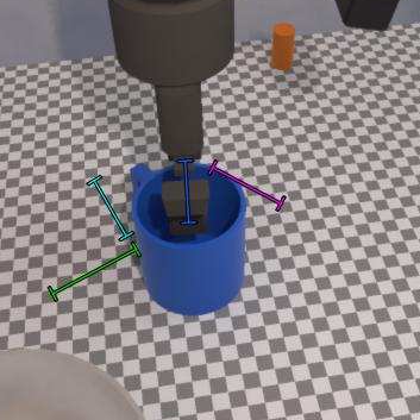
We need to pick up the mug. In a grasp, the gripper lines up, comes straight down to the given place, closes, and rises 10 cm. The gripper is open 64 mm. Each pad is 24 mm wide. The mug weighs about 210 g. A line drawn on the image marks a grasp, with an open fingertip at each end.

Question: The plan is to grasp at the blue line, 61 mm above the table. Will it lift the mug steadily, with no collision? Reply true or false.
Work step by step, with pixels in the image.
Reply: Open fingertips: [185, 160] and [188, 222]
Way in: clear.
The fingers overlap it by 22 mm from their tips.
Width at the pads: 5 mm
Once gripped, the pads press on it about 10° from head-on.
Weight: about 210 g
Center of mass: [187, 240], 33 mm horizontally from the middle of where it's gripped
The pads can hold that.
Answer: true
